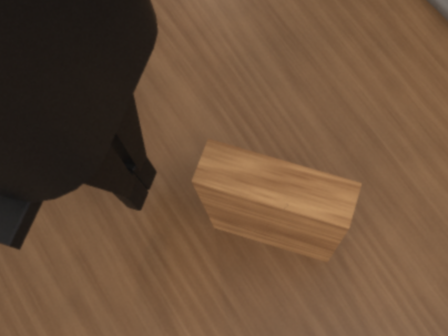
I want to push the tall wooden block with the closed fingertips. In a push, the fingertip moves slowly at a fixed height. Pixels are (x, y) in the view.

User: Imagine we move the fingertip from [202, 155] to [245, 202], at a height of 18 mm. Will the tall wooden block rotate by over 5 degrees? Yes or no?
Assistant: Yes
